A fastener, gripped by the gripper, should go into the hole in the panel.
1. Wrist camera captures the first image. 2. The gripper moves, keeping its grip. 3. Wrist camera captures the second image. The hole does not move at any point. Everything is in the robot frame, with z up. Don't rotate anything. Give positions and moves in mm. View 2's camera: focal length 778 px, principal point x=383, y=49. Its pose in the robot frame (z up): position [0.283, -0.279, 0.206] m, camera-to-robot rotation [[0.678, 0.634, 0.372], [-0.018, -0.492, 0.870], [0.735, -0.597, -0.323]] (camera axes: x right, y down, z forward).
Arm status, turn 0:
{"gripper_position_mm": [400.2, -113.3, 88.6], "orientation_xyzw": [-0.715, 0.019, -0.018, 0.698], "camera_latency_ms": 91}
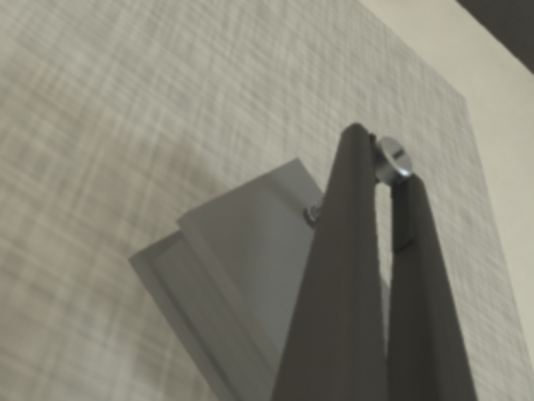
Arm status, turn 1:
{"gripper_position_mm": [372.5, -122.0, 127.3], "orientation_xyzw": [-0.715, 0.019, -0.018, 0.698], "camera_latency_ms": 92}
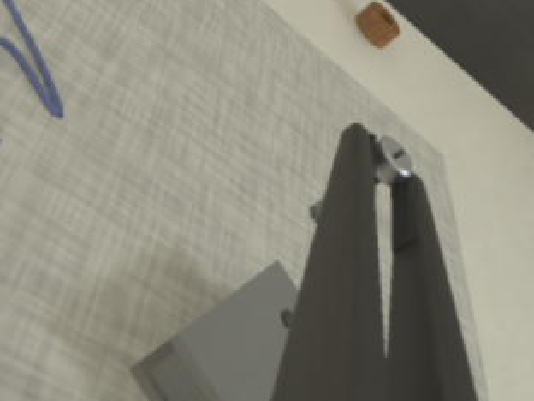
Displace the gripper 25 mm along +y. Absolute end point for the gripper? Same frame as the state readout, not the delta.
[372.5, -97.0, 127.3]
